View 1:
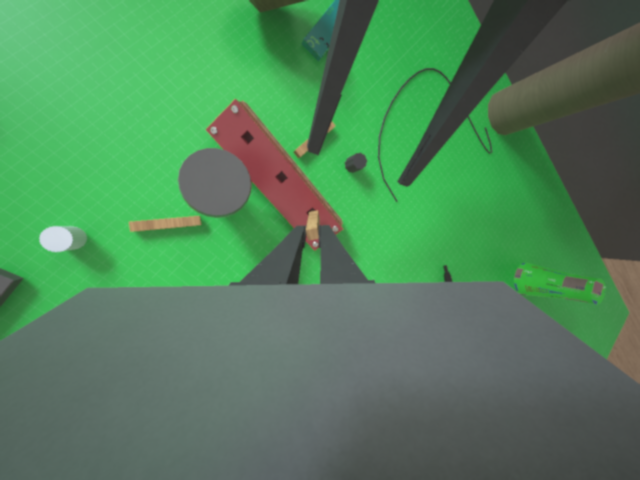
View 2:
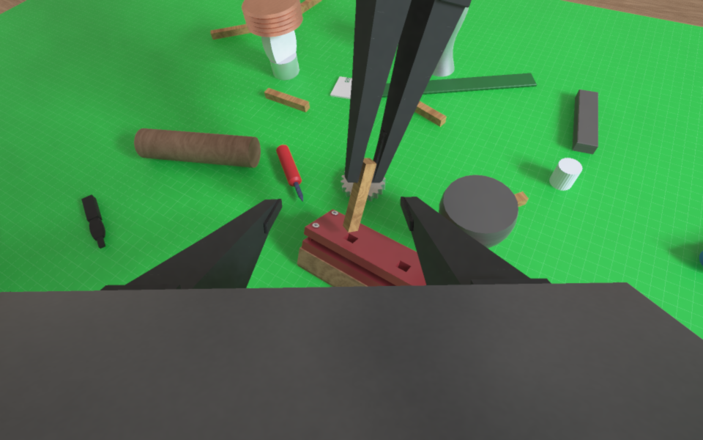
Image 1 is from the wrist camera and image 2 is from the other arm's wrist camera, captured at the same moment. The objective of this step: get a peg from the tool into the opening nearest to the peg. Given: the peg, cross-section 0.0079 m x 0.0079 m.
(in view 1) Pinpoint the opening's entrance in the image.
(312, 213)

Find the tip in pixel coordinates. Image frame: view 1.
(314, 215)

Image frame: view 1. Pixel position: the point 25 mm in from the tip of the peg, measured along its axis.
(313, 223)

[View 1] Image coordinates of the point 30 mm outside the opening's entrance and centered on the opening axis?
(311, 222)

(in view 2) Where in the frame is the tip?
(350, 228)

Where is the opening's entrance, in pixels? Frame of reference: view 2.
(350, 238)

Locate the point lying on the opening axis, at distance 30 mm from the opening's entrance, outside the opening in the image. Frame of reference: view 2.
(359, 202)

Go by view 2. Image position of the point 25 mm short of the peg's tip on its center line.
(358, 197)

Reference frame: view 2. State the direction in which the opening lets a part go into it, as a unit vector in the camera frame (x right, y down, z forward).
[-0.20, 0.82, 0.53]

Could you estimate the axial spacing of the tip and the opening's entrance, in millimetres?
9.3

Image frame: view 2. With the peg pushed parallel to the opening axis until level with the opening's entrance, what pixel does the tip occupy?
(347, 238)

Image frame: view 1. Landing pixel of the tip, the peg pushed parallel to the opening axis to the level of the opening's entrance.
(314, 212)

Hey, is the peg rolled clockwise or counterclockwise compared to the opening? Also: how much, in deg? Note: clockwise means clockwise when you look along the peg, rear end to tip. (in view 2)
Hard to tell from this view: somewhere between 41° clockwise and 12° clockwise. I'd look again from closer, or from another side.

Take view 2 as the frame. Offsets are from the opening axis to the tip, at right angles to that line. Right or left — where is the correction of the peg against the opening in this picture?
Right

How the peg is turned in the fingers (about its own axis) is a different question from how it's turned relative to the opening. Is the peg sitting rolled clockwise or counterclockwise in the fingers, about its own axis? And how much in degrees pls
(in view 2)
Unclear from this view: somewhere between 6° clockwise and 23° counterclockwise. I'd look again from closer, or from another side.

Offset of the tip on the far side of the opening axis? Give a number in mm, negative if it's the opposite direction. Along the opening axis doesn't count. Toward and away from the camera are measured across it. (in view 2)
-1.5

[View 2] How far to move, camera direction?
1.5 mm away from the camera.

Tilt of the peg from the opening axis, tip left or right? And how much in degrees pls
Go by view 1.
1° right
